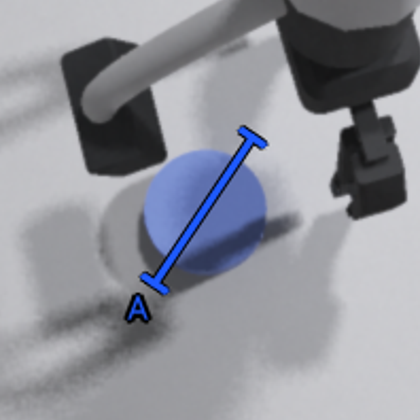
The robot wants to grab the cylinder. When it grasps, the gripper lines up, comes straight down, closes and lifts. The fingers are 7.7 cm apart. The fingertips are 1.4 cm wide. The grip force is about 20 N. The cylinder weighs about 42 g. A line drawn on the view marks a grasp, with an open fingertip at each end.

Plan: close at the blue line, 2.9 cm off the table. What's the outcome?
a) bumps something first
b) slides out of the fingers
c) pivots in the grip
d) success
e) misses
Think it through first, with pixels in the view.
Open fingertips: [154, 283] and [252, 137]
Way in: clear.
Between the pads: nothing. They close 0.9 cm short of it.
Answer: e
